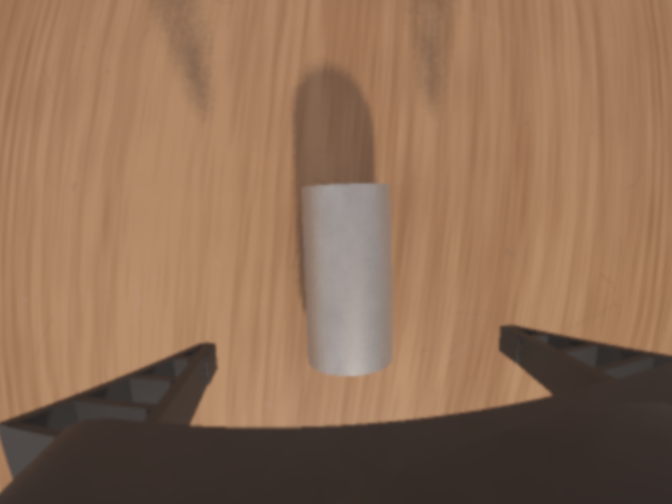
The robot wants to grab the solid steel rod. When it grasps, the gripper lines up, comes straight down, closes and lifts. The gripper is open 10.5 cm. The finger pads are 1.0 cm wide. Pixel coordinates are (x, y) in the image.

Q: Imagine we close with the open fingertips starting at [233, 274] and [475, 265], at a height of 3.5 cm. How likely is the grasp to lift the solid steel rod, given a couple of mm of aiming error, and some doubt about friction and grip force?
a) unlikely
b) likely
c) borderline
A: a
